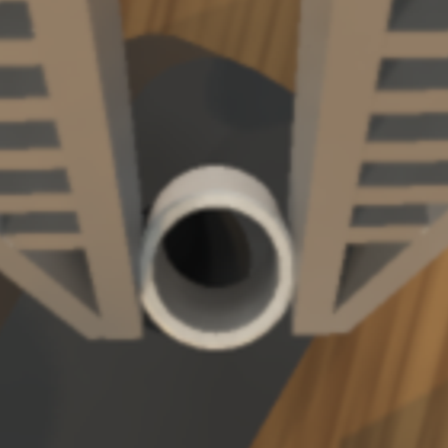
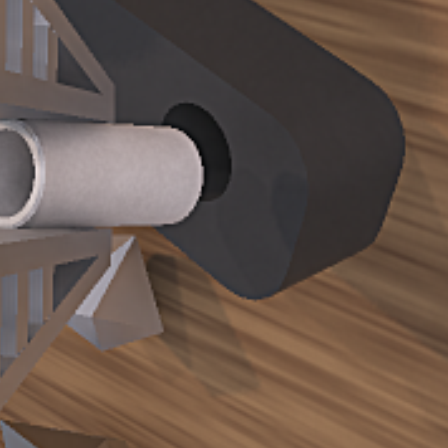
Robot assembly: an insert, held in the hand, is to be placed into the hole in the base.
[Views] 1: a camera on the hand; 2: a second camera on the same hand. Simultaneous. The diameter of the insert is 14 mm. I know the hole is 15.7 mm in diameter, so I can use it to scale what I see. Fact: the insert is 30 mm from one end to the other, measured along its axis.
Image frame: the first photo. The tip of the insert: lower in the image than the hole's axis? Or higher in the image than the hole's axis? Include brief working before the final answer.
Leading end at (215, 234), hole at (182, 266)
Gap along the axis ≈ 11.5 mm
Pushed straight in, it lands at (184, 211)
Its miss has a component of 54.3 px toward the top of the picture
Scale that way ≈ 8.93 px/mm
Offset = 54.3 / 8.93 = 6.1 mm
Answer: higher
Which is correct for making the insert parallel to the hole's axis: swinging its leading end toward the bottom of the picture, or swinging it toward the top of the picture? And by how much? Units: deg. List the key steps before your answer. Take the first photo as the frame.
Leading end at (215, 234)
20 mm back along its center line: (216, 256)
If it were straight, that would be at (278, 280)
The difference has a component of 25.9 px toward the top of the picture
At about 10.5 px/mm, that's 25.9 / 10.5 = 2.5 mm
Its rear end leans asin(2.5 / 20) = 7° that way, so its leading end points toward the bottom of the picture
Answer: up, 7 degrees
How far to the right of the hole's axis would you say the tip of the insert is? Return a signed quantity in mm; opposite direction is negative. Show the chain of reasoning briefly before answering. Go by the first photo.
Leading end at (215, 234), hole at (182, 266)
Gap along the axis ≈ 11.5 mm
Pushed straight in, it lands at (184, 211)
Its miss has a component of 2.5 px to the right
Scale that way ≈ 8.85 px/mm
Offset = 2.5 / 8.85 = 0.3 mm
Answer: +0.3
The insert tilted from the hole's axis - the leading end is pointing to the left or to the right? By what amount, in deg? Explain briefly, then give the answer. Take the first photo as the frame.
Leading end at (215, 234)
20 mm back along its center line: (216, 256)
If it were straight, that would be at (278, 280)
The difference has a component of 59.1 px to the left
At about 10.34 px/mm, that's 59.1 / 10.34 = 5.7 mm
Its rear end leans asin(5.7 / 20) = 17° that way, so its leading end points to the right
Answer: right, 17 degrees
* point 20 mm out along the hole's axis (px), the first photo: (237, 312)
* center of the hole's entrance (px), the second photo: (194, 152)
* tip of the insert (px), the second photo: (165, 175)
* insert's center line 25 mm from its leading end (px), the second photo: (33, 173)
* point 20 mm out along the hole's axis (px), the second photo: (93, 189)
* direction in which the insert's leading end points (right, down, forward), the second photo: [0.59, 0.02, 0.81]
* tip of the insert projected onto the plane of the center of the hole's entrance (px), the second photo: (222, 154)
